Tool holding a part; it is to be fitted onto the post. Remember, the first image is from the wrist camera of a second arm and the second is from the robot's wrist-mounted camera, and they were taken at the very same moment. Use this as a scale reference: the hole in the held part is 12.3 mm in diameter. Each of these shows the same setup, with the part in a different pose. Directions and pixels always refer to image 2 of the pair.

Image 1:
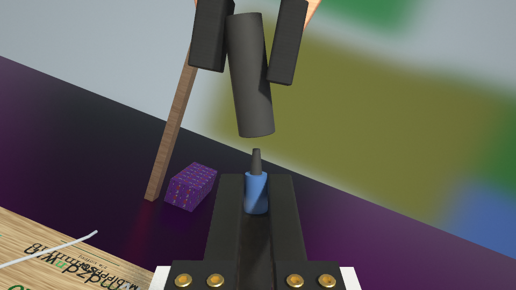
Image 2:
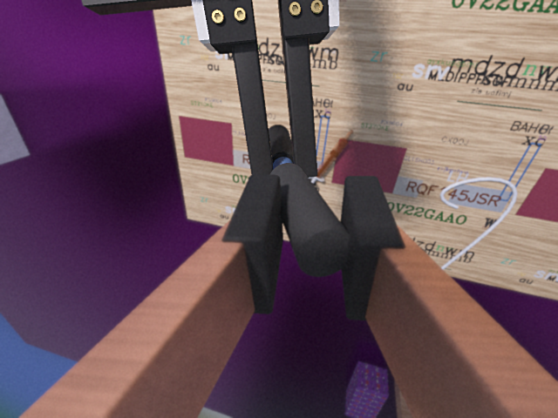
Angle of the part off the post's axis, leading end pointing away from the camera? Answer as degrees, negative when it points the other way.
2
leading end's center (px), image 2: x=286, y=180
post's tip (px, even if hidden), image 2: x=287, y=193
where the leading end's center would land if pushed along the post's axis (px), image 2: x=285, y=170

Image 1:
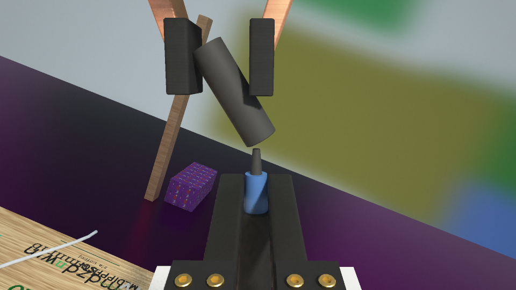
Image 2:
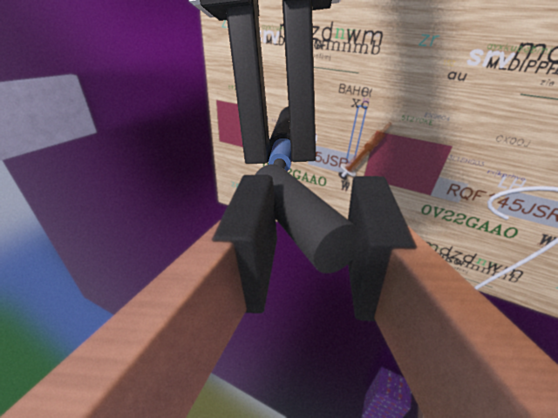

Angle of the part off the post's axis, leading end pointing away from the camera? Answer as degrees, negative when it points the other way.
13

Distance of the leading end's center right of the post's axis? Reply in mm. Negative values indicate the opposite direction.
-1.9
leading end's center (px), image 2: x=269, y=182
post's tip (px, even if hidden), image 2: x=276, y=176
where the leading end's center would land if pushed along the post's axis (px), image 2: x=271, y=176

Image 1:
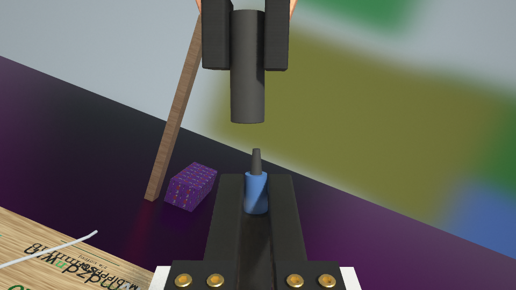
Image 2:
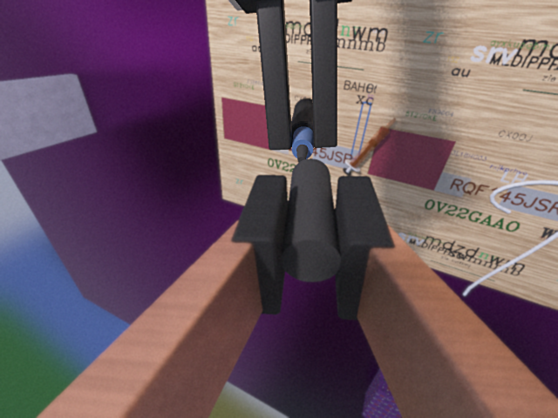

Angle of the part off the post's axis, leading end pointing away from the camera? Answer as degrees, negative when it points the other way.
0

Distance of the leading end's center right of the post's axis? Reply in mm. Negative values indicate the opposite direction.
4.0
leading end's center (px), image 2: x=310, y=175
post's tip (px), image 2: x=301, y=160
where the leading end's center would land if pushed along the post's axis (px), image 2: x=311, y=162
